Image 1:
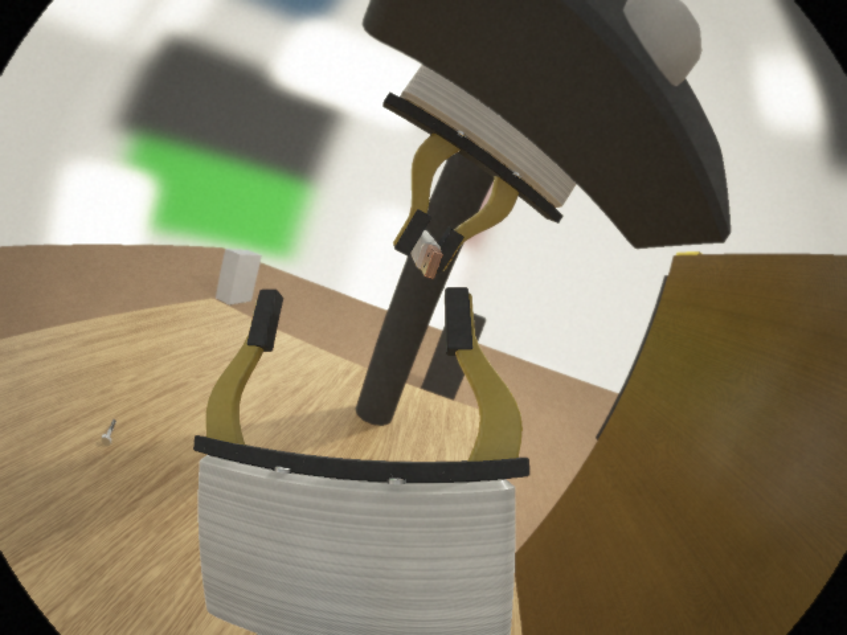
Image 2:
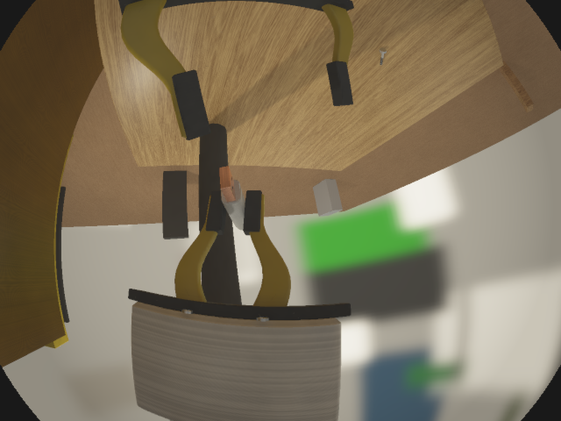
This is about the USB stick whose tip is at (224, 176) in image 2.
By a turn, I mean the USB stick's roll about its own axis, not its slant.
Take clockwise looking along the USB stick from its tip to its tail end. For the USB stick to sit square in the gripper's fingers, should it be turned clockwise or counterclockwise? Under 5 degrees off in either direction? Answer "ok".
clockwise
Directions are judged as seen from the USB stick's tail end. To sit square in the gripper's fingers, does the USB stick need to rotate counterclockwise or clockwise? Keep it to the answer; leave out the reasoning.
counterclockwise
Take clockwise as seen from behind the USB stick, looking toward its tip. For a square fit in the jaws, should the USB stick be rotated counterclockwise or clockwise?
counterclockwise
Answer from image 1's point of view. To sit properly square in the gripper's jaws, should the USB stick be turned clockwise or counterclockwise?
clockwise
